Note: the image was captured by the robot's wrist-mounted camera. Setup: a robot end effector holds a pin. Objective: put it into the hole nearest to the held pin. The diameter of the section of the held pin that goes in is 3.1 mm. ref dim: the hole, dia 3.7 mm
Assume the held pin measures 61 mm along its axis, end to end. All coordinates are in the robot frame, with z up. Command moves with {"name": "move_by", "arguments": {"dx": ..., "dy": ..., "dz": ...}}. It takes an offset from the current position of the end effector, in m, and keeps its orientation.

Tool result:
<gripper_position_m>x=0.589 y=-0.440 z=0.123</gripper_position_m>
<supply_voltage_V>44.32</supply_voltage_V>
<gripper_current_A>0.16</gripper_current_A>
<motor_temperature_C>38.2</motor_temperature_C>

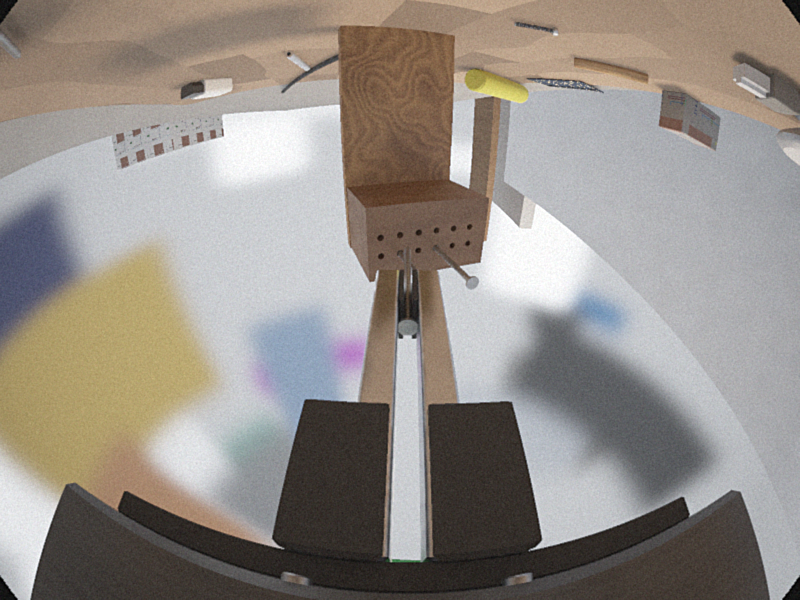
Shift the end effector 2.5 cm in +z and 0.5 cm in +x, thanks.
{"name": "move_by", "arguments": {"dx": 0.005, "dy": 0.000, "dz": 0.025}}
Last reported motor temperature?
38.2 C
